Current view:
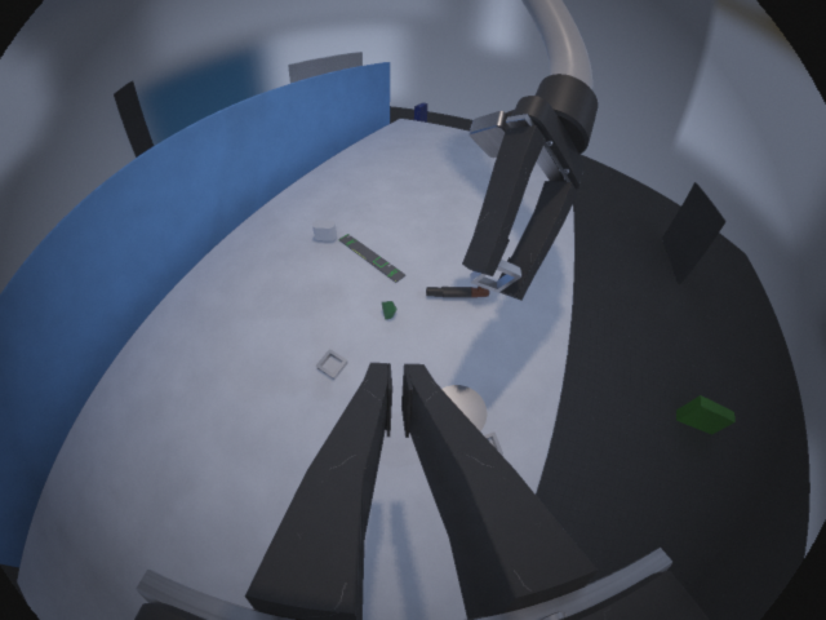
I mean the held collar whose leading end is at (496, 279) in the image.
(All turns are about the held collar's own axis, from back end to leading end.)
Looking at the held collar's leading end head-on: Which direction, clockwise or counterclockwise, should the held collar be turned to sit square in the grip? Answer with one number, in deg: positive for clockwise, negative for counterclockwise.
18.1

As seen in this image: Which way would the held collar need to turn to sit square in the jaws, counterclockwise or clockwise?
clockwise

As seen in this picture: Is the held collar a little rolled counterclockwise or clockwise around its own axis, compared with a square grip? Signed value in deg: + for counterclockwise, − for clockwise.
18.1
